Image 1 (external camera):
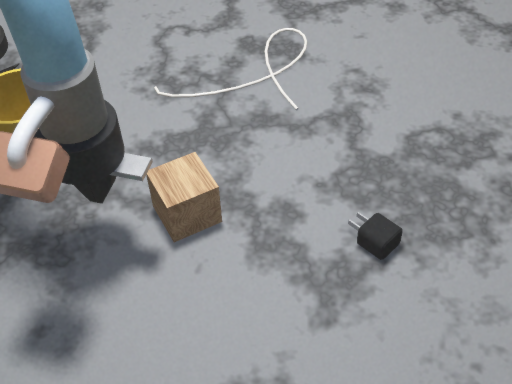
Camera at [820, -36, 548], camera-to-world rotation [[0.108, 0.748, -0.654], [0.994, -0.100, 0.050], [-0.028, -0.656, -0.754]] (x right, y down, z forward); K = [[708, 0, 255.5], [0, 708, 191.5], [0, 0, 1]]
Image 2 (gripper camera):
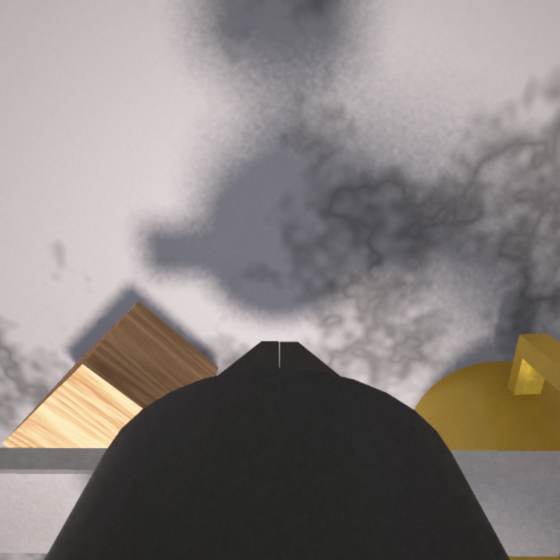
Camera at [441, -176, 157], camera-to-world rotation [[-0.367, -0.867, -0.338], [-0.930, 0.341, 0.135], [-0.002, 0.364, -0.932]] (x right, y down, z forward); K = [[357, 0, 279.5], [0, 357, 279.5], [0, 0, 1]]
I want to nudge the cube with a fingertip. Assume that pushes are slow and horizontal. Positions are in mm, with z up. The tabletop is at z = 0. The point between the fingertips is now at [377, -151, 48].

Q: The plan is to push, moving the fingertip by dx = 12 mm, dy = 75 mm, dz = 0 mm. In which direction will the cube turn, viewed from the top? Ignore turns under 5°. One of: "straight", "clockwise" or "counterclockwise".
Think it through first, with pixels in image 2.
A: The push goes from [279, 349] to [79, 387].
In image 2, it goes mostly left.
The center of mass is at [126, 399]. Projected to the push's height, it's at [104, 437].
The push's line passes above the center of mass.
Pushing left, above the center of mass, turns it counterclockwise.
Answer: counterclockwise
